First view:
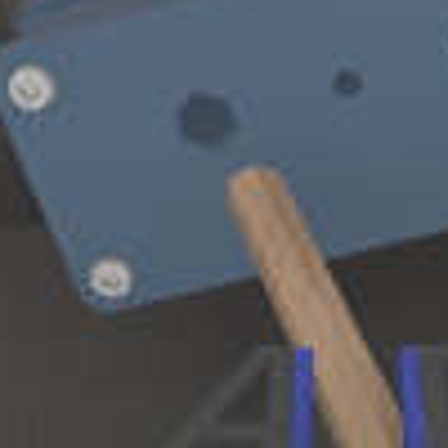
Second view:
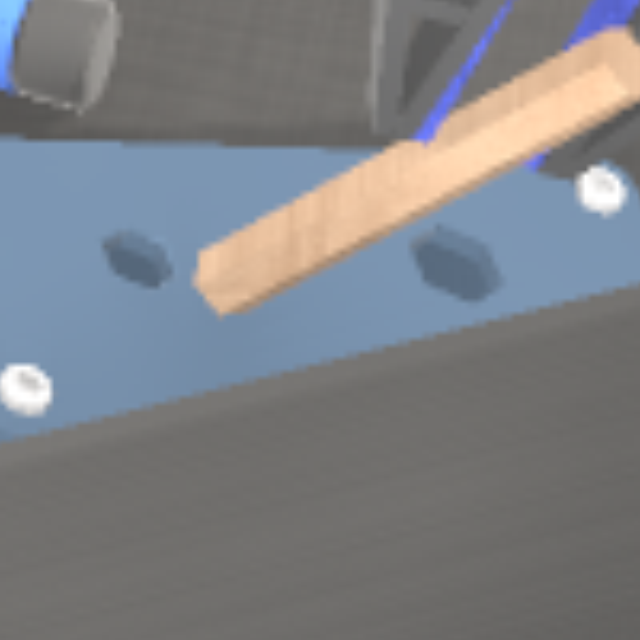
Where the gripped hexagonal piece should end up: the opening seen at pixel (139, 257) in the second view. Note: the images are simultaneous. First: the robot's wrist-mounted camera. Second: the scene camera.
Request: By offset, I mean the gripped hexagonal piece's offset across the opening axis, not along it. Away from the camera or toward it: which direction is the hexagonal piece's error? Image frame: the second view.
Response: Toward the camera.
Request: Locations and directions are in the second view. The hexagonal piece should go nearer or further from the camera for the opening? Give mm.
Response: Further, 4 mm.
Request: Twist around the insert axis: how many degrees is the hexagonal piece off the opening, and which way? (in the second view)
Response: 15°, clockwise
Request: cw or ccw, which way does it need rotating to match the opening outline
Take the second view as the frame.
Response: ccw
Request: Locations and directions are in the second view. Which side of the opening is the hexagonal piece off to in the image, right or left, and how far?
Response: Right, 9 mm
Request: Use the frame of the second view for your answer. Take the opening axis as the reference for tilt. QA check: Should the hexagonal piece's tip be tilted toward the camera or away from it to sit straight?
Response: The tip should be tilted 5° toward the camera.
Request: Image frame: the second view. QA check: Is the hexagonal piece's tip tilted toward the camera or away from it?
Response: The tip is tilted 5° away from the camera.
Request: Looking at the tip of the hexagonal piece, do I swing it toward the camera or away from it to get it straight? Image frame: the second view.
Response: Toward
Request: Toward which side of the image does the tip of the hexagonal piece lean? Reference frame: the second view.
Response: Left
